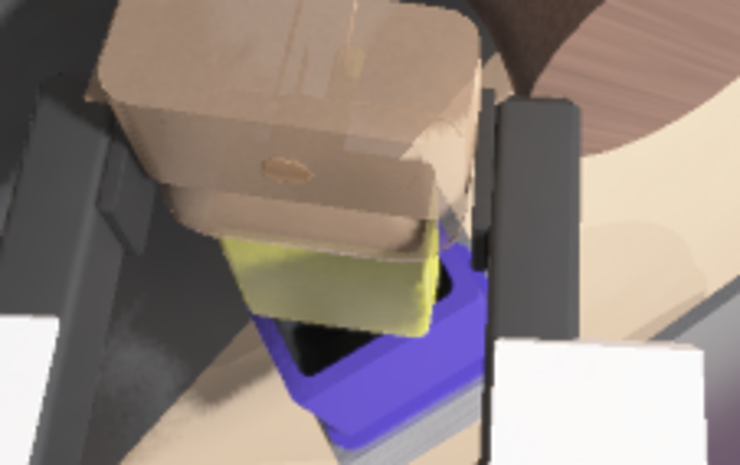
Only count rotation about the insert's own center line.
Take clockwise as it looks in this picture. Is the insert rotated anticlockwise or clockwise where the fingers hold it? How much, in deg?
6° clockwise
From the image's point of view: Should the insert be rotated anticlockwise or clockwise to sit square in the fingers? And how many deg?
6° anticlockwise
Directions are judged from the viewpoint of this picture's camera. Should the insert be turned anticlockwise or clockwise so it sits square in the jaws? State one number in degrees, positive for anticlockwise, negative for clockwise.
6
